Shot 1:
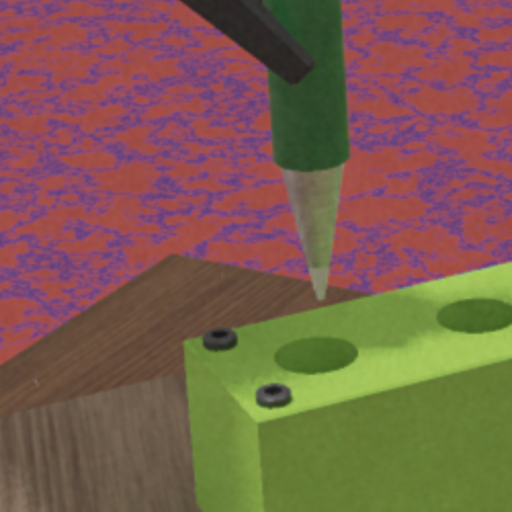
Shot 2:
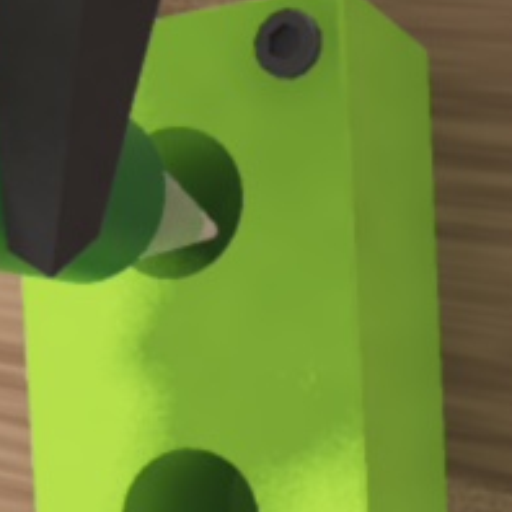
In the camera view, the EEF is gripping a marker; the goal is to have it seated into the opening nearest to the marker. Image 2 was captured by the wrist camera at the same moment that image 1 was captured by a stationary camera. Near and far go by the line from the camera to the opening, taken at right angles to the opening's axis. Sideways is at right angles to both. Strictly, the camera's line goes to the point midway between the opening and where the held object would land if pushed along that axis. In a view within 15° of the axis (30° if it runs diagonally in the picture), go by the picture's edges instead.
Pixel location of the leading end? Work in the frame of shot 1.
(320, 298)
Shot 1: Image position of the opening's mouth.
(316, 355)
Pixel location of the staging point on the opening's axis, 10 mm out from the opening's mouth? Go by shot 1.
(312, 306)
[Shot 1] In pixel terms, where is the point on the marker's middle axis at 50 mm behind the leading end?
(304, 49)
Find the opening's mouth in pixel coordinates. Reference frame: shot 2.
(171, 203)
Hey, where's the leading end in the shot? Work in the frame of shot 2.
(209, 230)
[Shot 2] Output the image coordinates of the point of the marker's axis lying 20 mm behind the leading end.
(128, 208)
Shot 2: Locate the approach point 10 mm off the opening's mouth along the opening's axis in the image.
(133, 192)
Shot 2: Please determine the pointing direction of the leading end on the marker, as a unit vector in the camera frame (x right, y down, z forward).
[0.47, -0.09, 0.88]
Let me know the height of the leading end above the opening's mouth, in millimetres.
8 mm
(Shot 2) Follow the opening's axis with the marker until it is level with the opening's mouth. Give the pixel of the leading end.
(237, 238)
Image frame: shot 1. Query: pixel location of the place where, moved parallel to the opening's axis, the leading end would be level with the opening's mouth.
(323, 335)
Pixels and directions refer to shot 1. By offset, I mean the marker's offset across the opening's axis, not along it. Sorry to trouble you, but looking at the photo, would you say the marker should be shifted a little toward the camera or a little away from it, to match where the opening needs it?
toward
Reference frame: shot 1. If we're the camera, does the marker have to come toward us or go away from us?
toward us
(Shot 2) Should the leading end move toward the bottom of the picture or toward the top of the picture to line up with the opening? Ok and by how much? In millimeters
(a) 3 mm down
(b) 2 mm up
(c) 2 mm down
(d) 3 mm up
b
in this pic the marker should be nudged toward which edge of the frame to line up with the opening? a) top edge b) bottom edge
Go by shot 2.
a
